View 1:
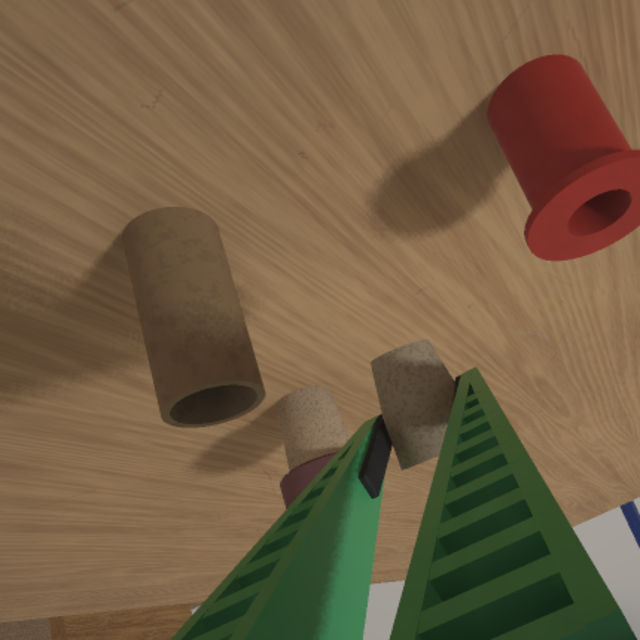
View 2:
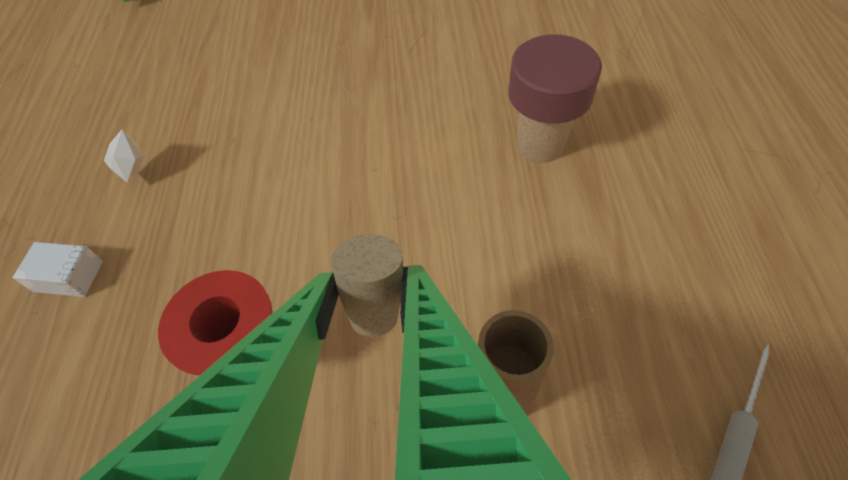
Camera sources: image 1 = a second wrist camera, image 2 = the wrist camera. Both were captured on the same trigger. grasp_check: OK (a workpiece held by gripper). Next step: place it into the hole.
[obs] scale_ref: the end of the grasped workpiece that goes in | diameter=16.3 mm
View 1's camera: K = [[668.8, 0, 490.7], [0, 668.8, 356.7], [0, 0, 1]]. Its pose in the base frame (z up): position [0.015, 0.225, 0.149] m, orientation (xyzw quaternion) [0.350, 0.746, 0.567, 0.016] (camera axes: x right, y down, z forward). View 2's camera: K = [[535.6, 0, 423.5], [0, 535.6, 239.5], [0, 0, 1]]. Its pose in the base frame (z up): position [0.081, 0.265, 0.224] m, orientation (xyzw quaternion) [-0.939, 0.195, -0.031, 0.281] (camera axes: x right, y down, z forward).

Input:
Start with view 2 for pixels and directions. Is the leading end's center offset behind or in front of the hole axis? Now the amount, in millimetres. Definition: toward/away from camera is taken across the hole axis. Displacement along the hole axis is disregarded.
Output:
behind, 7.5 mm

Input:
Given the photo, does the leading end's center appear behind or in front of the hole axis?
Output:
behind

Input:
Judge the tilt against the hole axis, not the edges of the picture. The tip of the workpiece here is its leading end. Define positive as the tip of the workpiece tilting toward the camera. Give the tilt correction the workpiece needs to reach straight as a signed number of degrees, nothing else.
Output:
-17

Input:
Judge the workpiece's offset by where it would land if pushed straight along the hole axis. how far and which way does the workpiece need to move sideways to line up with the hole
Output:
37.3 mm right

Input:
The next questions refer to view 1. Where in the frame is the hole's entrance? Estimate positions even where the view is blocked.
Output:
(214, 405)

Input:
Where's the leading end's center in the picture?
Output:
(399, 351)

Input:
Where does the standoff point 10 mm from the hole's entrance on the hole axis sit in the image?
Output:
(226, 450)

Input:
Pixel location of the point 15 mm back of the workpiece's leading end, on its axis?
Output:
(427, 419)

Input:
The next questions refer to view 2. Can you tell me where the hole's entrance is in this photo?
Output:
(515, 344)

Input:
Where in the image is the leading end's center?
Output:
(374, 318)

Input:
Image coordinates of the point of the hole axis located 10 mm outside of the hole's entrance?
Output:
(519, 329)

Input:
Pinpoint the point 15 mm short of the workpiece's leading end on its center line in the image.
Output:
(369, 278)

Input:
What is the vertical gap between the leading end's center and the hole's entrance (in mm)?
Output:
3.6 mm

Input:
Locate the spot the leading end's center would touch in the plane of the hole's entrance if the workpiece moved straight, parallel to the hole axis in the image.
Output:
(375, 323)

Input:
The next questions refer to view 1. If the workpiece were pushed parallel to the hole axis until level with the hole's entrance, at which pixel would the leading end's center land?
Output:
(394, 336)

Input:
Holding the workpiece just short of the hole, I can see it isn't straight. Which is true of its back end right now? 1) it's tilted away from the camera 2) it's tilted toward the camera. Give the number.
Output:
1

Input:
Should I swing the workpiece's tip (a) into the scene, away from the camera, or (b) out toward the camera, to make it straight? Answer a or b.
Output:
a
